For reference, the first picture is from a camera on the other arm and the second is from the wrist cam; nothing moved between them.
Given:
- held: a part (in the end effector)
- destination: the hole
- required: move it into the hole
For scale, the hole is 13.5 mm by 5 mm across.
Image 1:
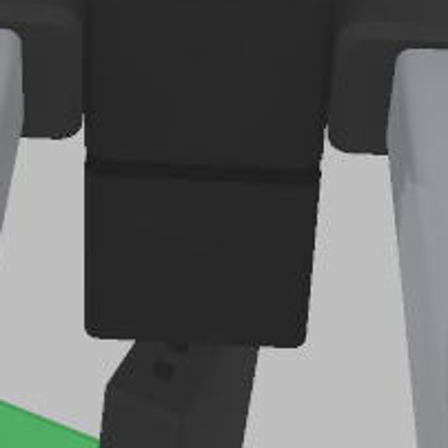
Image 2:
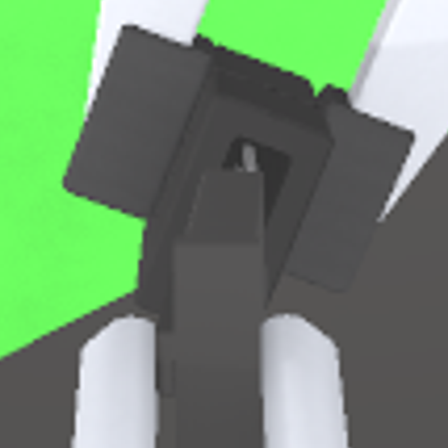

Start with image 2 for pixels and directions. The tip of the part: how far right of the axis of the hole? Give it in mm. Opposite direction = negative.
0
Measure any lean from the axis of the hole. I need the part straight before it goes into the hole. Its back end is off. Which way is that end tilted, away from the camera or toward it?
Toward the camera.
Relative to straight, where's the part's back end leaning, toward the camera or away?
It's leaning toward the camera.
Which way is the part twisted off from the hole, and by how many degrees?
Counterclockwise, 22.0°
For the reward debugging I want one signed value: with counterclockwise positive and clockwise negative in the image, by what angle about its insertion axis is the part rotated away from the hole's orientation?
22.0°
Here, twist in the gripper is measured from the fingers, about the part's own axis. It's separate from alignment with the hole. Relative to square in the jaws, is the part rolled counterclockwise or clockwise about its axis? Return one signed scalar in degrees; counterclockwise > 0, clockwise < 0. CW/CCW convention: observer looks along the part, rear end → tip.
-0.1
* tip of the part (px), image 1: (194, 319)
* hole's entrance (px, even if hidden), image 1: (200, 210)
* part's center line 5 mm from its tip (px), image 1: (185, 386)
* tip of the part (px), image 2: (234, 255)
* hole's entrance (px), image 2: (233, 223)
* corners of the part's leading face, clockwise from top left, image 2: (202, 169), (263, 169), (265, 341), (204, 340)
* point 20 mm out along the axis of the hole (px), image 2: (240, 314)
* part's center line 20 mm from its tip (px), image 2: (219, 354)
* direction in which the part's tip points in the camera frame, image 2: [0.08, -0.12, 0.99]
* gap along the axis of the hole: 8 mm
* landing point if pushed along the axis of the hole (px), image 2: (231, 224)
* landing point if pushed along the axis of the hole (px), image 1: (199, 208)
